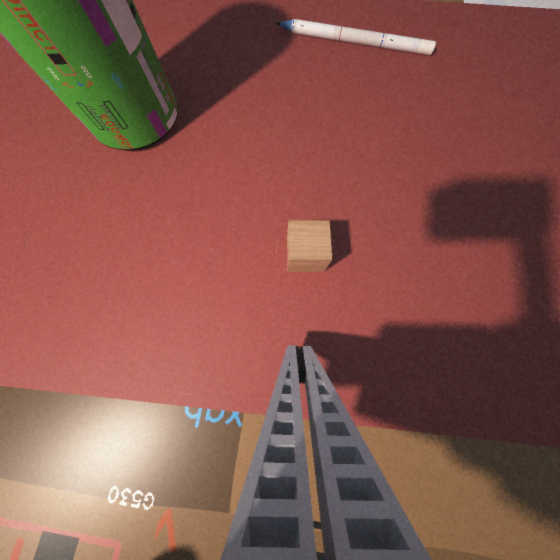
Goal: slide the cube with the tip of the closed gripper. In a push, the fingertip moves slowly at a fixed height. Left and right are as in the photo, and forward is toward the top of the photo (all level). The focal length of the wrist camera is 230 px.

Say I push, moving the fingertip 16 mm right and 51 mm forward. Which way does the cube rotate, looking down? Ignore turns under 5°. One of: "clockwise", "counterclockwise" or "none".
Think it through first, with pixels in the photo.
The push goes from (298, 352) to (324, 260).
In the photo, it goes mostly up.
The center of mass is at (307, 247).
The push's line passes right of the center of mass.
Pushing up, right of the center of mass, turns it counterclockwise.
Answer: counterclockwise

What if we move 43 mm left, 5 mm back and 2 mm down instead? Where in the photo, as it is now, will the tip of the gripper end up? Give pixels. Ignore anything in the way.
(215, 361)
